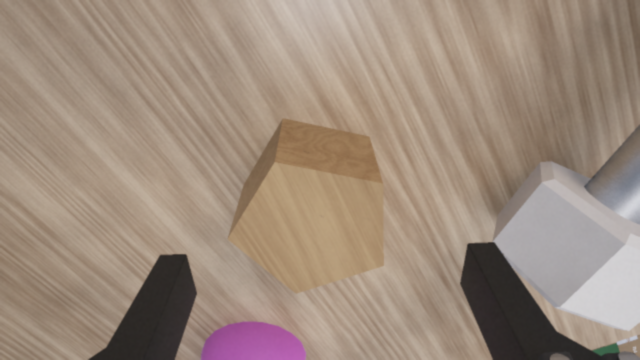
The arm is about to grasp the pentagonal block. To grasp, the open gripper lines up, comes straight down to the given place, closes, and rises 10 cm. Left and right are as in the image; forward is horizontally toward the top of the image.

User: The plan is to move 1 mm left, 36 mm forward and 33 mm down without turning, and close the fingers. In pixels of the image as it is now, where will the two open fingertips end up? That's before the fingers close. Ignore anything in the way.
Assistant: (196, 135) and (448, 124)

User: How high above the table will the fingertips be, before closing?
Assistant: 23 mm

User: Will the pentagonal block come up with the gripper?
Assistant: No.

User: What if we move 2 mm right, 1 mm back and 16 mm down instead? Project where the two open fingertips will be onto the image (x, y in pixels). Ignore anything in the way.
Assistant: (210, 245) and (455, 236)

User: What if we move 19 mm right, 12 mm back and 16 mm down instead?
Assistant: (258, 267) and (493, 258)
